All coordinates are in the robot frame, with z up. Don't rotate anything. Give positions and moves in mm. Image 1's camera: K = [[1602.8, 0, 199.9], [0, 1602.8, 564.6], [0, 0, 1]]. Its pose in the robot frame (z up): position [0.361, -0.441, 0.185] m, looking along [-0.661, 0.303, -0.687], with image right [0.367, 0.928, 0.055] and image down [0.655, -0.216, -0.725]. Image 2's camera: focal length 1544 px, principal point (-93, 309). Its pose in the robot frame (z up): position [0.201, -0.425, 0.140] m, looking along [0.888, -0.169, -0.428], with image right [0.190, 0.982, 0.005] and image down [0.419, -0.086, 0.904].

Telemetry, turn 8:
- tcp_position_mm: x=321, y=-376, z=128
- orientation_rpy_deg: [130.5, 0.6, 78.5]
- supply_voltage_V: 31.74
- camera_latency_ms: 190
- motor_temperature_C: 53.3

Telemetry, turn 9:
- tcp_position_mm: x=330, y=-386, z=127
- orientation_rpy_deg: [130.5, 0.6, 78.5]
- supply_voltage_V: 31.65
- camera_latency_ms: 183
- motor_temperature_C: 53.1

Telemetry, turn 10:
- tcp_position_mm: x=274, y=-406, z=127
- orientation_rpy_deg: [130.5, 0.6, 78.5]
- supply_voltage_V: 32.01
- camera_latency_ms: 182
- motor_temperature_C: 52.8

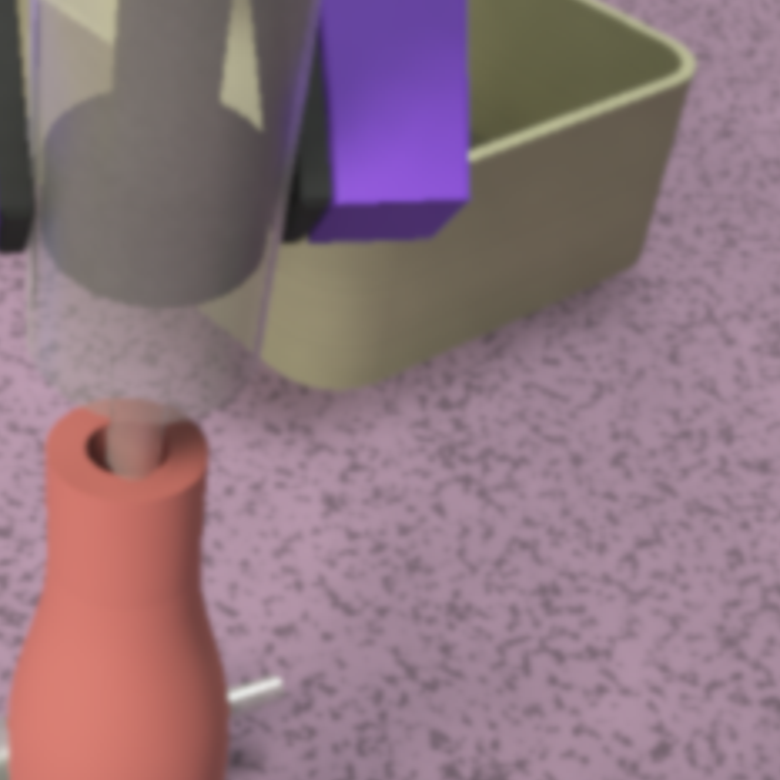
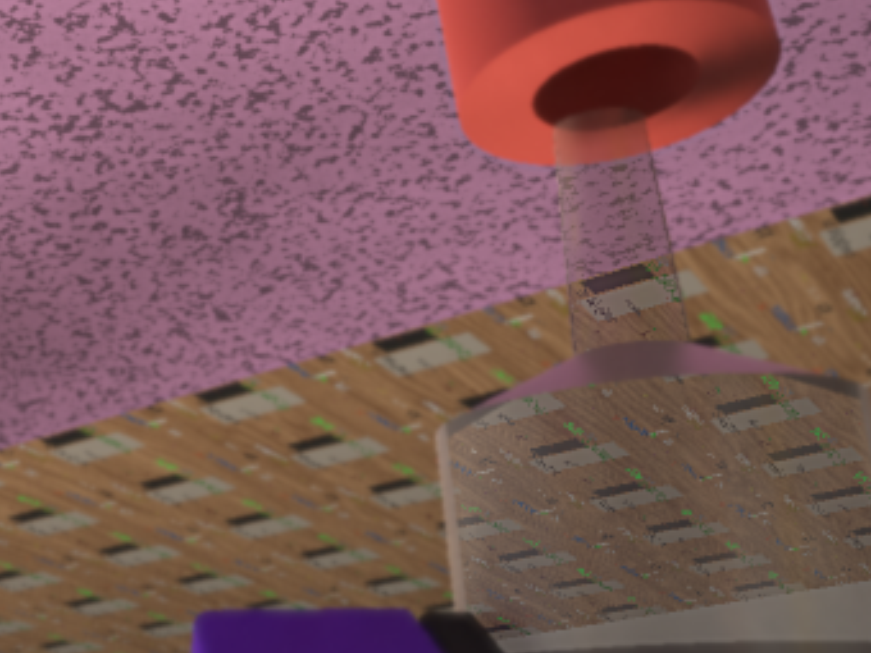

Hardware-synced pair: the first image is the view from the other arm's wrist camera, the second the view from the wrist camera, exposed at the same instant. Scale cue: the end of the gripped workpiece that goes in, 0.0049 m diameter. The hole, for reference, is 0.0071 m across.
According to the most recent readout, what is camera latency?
182 ms

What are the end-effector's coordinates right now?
x=274, y=-406, z=127

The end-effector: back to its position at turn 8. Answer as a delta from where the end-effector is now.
x=47, y=30, z=1

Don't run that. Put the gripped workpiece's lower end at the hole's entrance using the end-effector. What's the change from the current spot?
x=-2, y=0, z=0

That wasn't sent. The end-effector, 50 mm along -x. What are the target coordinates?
x=224, y=-406, z=127
